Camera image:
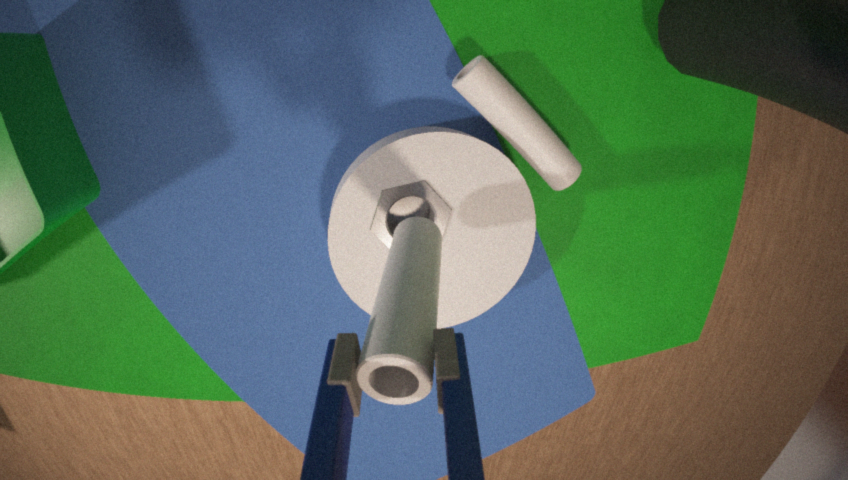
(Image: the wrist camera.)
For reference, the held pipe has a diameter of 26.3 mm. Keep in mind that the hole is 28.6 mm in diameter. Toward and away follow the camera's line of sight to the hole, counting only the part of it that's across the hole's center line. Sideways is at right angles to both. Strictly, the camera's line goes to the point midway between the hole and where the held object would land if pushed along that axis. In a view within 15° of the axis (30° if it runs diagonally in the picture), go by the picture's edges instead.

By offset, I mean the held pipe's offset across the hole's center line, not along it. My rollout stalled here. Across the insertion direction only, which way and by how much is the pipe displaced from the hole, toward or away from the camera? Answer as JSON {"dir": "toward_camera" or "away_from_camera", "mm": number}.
{"dir": "away_from_camera", "mm": 2}
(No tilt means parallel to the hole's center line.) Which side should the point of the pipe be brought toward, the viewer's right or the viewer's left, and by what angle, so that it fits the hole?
The viewer's left, 15°
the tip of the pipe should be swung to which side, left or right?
left
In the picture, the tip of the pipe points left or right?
right
